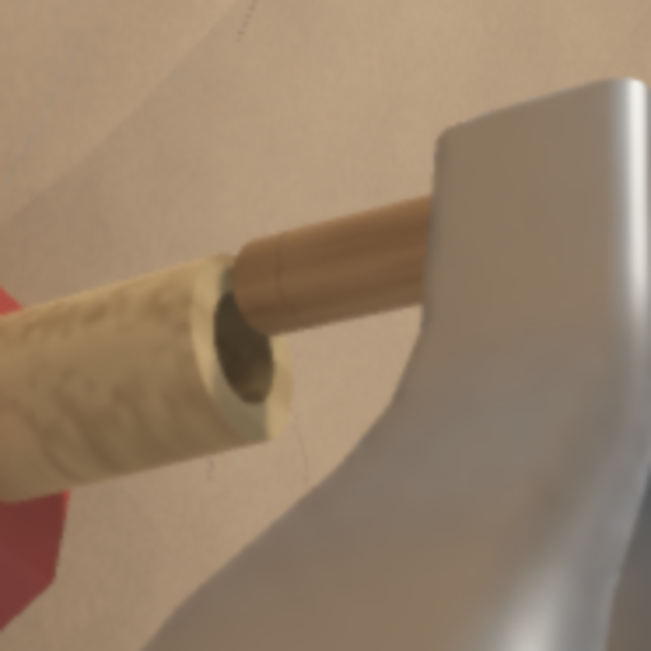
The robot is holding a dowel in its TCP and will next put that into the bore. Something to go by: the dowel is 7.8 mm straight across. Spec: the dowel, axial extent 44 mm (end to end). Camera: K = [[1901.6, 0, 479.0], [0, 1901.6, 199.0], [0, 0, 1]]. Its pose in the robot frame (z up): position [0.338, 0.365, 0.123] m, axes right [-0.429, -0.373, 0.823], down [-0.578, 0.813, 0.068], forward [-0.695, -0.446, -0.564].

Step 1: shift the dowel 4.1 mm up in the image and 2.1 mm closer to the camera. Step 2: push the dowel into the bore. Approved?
Not yet. That move goes the wrong way. Tilt the dowel's back end 15 deg farther from the camera, pivoting on its leading end. Shift the dowel 4.1 mm down in the image and 2.1 mm closer to the camera. Then slide it straight in.
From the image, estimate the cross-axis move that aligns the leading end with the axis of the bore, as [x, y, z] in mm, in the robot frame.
[-1.1, 4.1, 1.7]
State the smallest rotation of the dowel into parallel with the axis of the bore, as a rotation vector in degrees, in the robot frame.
[11, -10, -4]
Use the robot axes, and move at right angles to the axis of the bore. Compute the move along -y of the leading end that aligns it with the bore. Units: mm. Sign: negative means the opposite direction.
-4.1
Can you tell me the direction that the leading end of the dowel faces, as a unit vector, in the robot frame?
[-0.18, 0.19, -0.96]
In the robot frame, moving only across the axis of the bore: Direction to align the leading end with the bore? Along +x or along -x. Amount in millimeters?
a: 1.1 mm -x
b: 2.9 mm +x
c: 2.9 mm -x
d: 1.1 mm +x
a
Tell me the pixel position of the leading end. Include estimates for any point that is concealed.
(267,287)
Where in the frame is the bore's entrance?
(244,347)
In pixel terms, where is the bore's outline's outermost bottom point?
(259,404)
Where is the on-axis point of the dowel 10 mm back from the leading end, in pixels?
(363,264)
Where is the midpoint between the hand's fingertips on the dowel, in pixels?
(588,174)
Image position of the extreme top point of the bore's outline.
(229,290)
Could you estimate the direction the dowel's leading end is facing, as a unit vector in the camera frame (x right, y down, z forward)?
[-0.79, 0.20, 0.58]
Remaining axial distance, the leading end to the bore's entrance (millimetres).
2.2 mm
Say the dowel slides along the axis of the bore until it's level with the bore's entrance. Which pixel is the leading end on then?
(243,293)
